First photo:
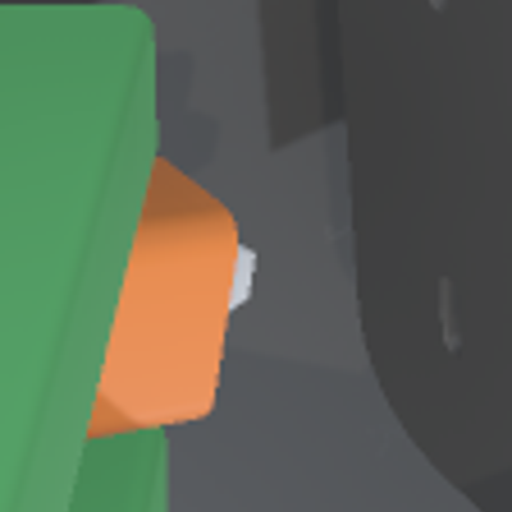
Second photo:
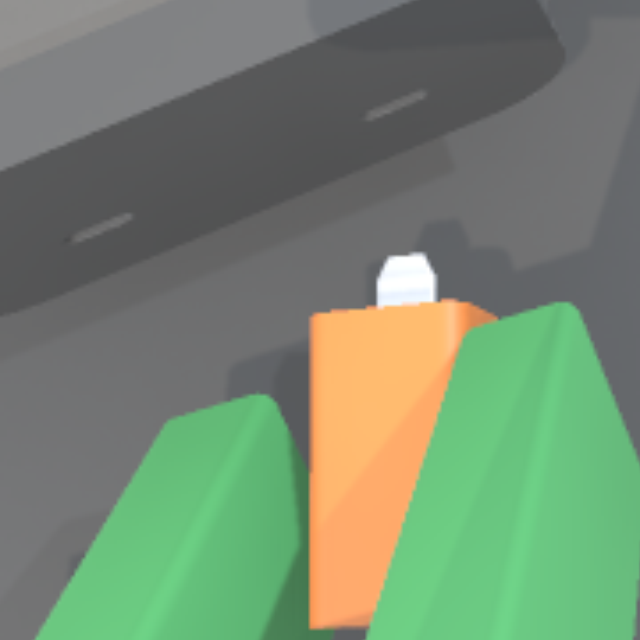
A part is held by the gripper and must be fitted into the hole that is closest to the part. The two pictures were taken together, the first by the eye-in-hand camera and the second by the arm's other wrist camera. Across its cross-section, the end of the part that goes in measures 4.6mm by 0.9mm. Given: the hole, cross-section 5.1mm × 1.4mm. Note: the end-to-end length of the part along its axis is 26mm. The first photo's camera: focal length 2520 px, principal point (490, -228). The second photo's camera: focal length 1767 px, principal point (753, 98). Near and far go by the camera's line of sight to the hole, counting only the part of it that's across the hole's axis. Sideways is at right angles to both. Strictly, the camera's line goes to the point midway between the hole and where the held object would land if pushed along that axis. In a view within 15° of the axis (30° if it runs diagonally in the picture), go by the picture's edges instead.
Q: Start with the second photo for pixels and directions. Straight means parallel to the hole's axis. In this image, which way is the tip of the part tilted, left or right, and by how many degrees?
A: Right, 19 degrees
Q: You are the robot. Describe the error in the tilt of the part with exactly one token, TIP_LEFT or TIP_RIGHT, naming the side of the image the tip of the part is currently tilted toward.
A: TIP_RIGHT
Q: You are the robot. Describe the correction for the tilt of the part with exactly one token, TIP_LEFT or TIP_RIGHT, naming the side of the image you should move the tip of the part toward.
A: TIP_LEFT
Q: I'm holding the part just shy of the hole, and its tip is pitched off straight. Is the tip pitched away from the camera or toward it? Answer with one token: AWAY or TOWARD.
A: TOWARD
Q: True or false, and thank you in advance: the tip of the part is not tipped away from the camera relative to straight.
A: True
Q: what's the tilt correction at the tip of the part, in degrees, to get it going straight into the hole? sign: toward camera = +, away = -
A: -4°
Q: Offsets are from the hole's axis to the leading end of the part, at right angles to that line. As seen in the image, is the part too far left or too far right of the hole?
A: Too far left
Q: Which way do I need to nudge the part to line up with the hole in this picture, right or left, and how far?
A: Right, 3 mm
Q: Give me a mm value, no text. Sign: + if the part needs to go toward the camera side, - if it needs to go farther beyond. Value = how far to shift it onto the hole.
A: 6
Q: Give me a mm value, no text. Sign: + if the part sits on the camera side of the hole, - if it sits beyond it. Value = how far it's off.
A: -6
